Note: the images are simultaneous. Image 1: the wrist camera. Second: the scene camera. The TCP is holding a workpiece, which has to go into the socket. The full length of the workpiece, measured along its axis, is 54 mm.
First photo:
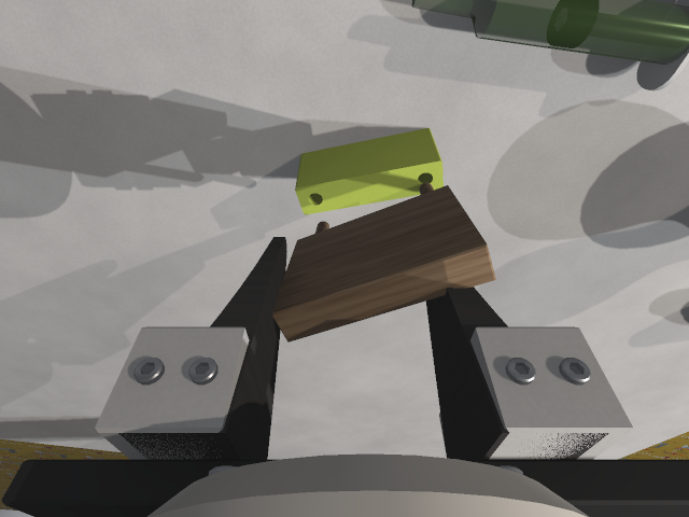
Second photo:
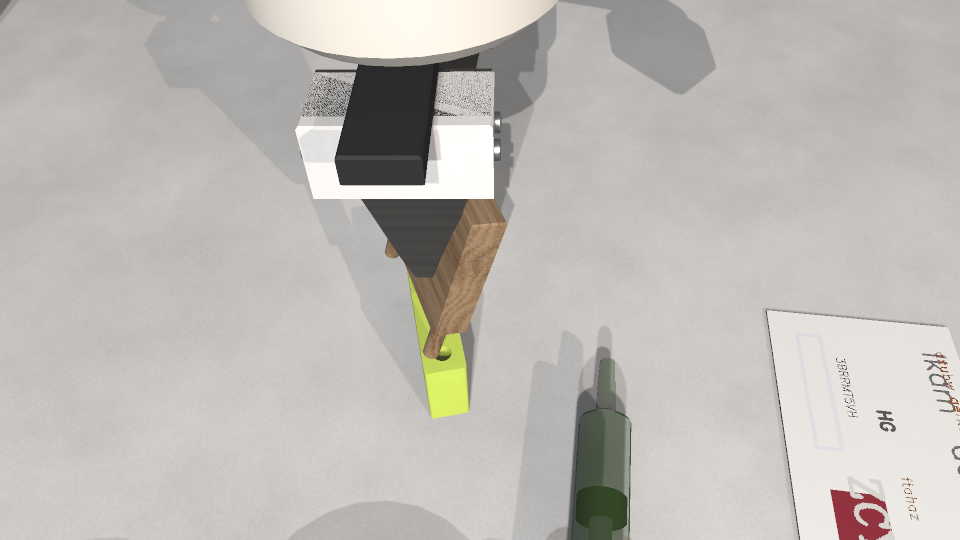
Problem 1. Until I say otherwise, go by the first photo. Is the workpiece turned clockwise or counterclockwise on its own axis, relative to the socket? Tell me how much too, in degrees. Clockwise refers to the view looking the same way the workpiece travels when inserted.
Counterclockwise, 11°
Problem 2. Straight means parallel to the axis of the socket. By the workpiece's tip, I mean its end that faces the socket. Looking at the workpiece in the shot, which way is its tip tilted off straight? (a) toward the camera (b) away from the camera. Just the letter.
b
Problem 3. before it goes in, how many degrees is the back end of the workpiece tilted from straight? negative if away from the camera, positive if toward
+16°
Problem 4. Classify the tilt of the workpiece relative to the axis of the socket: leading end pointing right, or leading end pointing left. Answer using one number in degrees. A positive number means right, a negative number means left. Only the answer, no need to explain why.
+1
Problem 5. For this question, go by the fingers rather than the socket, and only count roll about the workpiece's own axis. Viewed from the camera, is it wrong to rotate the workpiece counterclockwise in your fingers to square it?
Yes
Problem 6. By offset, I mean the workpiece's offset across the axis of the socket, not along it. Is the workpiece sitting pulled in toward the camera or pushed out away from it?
Pushed out away from the camera, 6.3 mm.
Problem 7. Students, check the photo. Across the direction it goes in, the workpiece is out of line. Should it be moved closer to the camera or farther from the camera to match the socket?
Closer
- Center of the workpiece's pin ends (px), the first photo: (372, 207)
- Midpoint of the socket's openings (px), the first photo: (369, 189)
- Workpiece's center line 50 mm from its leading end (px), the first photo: (378, 288)
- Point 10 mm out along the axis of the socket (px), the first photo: (370, 207)
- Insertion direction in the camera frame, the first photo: [0.00, -0.70, 0.72]
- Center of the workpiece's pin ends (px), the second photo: (410, 301)
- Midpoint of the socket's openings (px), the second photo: (432, 301)
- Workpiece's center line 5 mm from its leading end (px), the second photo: (413, 289)
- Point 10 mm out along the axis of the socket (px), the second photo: (430, 278)
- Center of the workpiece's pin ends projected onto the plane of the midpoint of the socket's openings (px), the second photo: (410, 305)
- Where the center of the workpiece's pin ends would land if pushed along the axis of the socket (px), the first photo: (372, 204)
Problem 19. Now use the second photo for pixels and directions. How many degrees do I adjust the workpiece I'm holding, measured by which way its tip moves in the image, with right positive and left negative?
16°
